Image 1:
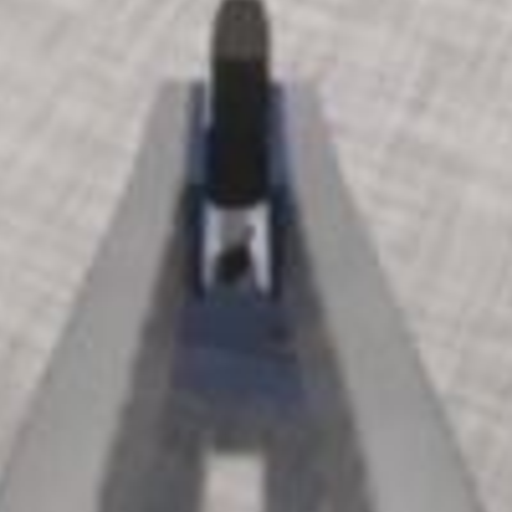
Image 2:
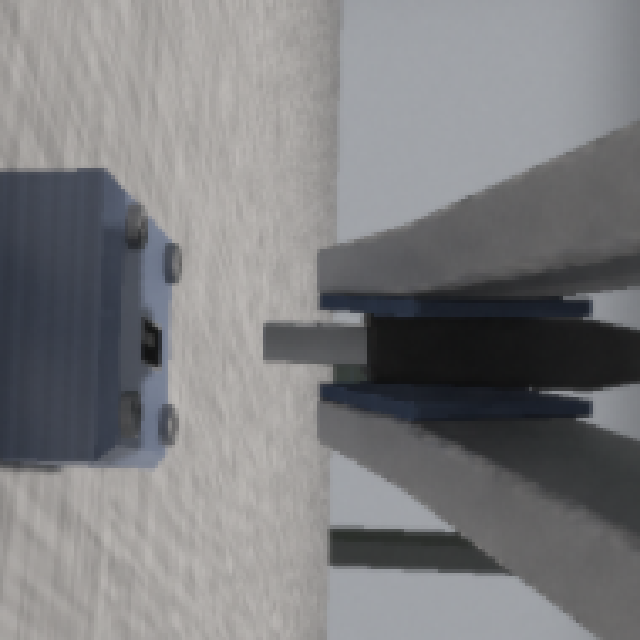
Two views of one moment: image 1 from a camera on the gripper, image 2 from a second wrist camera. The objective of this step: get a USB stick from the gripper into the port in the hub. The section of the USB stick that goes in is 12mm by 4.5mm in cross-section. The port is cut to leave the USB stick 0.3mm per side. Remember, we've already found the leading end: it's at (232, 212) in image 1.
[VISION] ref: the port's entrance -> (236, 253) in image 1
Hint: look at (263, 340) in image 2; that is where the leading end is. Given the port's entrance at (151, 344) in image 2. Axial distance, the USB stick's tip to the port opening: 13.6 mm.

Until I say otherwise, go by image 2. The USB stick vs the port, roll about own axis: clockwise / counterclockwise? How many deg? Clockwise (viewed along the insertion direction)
counterclockwise, 9 degrees

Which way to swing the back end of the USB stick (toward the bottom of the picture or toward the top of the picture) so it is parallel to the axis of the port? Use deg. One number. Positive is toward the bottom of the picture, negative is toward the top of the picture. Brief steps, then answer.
Leading end at (263, 340)
30 mm back along its center line: (523, 350)
If it were straight, that would be at (526, 342)
The difference has a component of 7.1 px toward the bottom of the picture
At about 8.7 px/mm, that's 7.1 / 8.7 = 0.8 mm
Its back end leans asin(0.8 / 30) = 2° that way, so its leading end points toward the top of the picture
Final answer: -2

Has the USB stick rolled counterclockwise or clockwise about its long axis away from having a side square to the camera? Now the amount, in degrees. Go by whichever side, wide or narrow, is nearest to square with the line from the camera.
counterclockwise, 3 degrees

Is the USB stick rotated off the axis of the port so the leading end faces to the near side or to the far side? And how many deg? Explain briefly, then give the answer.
If it were straight, the USB stick would be seen about 84° from end-on
It's seen about 89° from end-on
Its back end leans 89 - 84 = 5° to the far side, so its leading end points to the near side
Final answer: near side, 5 degrees

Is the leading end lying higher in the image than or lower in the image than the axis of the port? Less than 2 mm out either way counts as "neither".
neither

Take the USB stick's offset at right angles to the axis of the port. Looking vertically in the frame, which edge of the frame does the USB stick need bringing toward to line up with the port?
The bottom edge

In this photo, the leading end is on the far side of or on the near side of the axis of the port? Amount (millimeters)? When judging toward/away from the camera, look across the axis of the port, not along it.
near side, 0.2 mm
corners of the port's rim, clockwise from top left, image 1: (227, 219), (257, 223), (245, 288), (214, 283)
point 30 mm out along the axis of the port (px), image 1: (237, 155)
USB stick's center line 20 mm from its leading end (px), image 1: (236, 132)
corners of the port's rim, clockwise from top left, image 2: (142, 316), (161, 329), (160, 370), (141, 360)
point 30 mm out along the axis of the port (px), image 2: (405, 347)
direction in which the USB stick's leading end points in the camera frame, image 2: [-0.99, -0.03, 0.13]
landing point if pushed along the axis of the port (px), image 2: (151, 338)
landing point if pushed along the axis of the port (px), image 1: (232, 253)
